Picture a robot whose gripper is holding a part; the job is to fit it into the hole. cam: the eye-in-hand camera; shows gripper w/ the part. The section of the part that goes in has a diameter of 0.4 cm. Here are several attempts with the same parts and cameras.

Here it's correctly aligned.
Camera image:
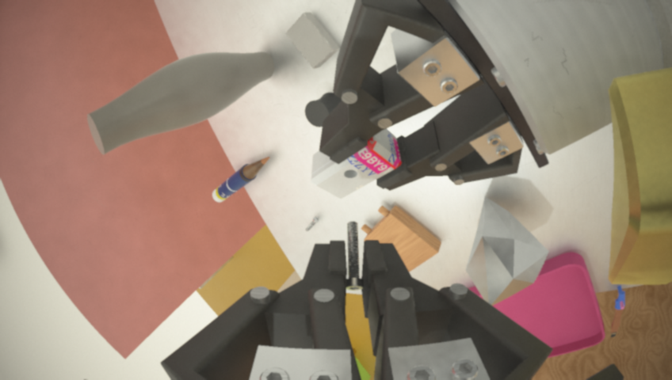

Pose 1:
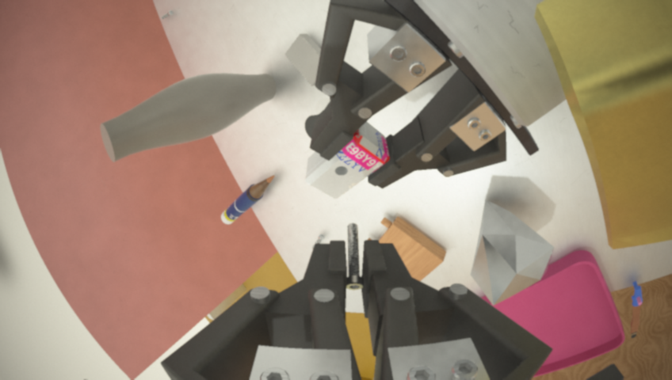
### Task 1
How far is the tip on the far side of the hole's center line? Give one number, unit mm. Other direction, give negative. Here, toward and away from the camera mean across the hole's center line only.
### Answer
+1.8
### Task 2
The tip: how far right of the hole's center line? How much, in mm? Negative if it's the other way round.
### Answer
+3.9
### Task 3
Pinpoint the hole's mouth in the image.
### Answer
(341, 170)
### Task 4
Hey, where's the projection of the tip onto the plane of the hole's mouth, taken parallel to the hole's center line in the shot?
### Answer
(350, 173)

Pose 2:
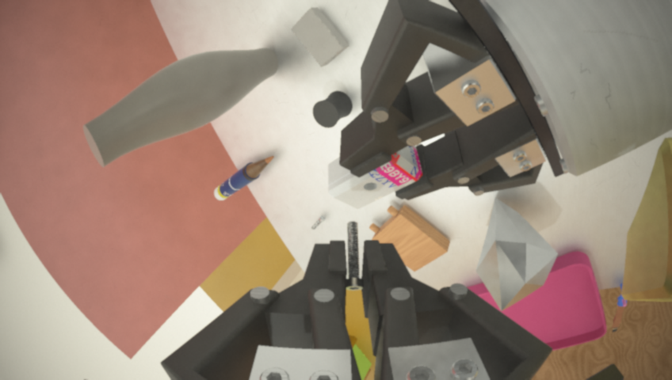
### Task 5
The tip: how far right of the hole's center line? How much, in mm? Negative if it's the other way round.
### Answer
-7.9
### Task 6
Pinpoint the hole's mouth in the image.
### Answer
(370, 186)
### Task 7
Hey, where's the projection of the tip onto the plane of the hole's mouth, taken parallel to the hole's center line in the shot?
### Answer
(350, 186)

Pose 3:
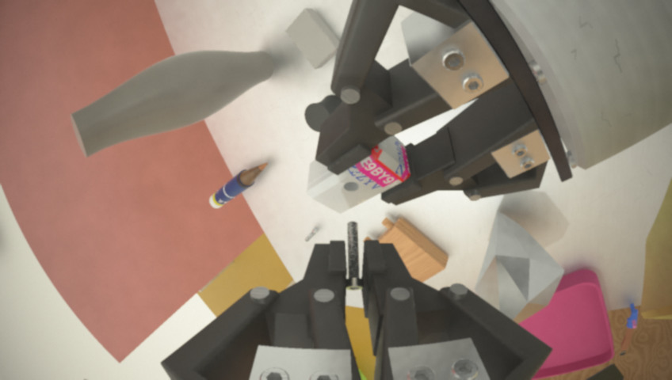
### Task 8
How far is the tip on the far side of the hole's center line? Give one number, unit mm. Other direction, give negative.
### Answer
+9.3
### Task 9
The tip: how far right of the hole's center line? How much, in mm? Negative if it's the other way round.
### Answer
+0.2
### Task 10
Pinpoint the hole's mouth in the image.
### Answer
(351, 186)
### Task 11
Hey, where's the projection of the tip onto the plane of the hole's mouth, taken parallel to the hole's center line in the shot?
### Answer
(352, 201)

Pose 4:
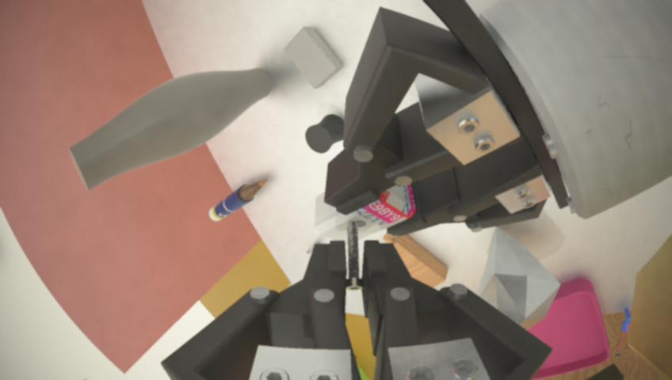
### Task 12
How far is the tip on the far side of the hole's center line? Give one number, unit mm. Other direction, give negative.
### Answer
-1.0
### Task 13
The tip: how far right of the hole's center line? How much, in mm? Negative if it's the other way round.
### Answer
-2.4
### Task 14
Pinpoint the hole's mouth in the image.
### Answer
(358, 223)
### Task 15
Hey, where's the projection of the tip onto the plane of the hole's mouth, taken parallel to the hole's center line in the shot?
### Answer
(352, 223)
